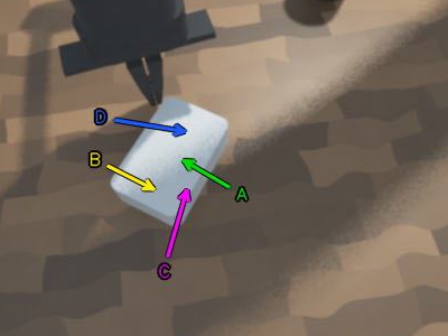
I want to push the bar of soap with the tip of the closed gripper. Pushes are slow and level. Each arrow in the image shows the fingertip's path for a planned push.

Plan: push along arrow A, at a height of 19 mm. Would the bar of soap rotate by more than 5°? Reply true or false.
false
